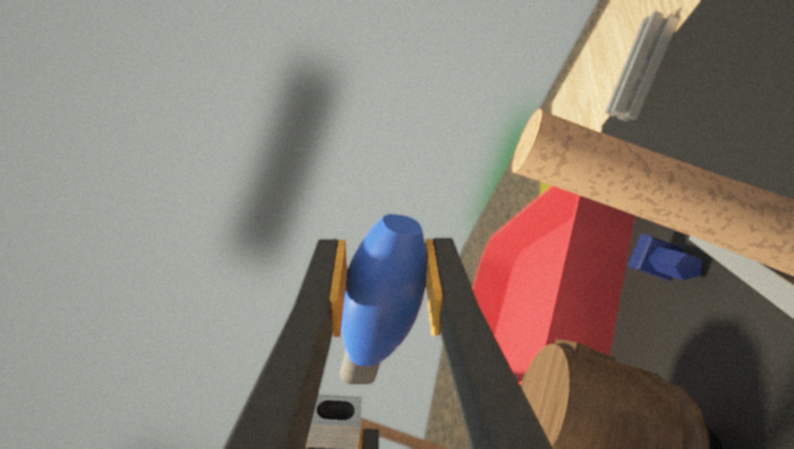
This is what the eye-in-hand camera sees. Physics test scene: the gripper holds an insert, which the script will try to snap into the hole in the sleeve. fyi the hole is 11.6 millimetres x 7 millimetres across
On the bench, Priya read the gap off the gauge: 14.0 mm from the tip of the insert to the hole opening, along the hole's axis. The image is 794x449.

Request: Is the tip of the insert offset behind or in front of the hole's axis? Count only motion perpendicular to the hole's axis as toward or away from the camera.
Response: Behind
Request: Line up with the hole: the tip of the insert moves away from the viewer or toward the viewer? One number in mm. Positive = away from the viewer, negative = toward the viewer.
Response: -0.7
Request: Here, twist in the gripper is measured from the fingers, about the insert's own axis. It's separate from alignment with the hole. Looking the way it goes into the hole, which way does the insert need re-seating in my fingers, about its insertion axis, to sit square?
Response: Clockwise
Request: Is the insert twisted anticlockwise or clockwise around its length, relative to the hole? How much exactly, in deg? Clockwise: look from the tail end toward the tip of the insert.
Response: Anticlockwise, 11°
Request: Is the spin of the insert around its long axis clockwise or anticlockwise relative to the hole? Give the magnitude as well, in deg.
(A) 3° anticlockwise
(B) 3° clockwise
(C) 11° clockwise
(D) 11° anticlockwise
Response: D
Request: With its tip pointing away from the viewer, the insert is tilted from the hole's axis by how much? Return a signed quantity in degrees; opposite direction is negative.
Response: -1
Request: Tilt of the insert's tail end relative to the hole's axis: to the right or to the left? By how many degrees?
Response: Right, 8°
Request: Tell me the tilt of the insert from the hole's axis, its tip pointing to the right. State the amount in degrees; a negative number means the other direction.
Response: -8
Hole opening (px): (335, 410)
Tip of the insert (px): (357, 376)
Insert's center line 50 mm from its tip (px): (401, 228)
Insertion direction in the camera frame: [-0.12, 0.87, 0.49]
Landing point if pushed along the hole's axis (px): (354, 409)
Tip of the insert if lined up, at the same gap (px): (338, 377)
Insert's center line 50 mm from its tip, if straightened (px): (373, 226)
